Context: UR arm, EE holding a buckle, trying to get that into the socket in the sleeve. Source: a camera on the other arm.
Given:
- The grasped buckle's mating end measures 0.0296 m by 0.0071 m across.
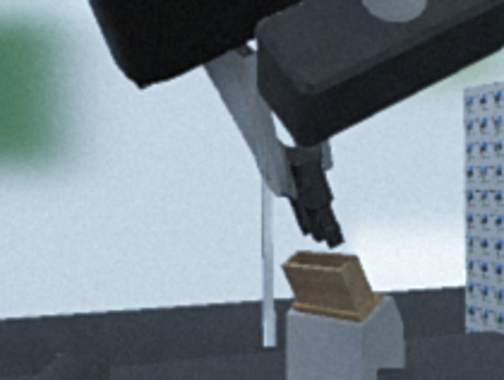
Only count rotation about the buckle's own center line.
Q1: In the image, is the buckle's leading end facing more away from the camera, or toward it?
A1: away

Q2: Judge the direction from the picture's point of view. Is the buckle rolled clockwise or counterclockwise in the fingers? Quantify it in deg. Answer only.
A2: counterclockwise, 3°

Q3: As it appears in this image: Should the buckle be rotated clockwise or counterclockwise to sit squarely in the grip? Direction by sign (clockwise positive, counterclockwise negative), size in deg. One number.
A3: 3
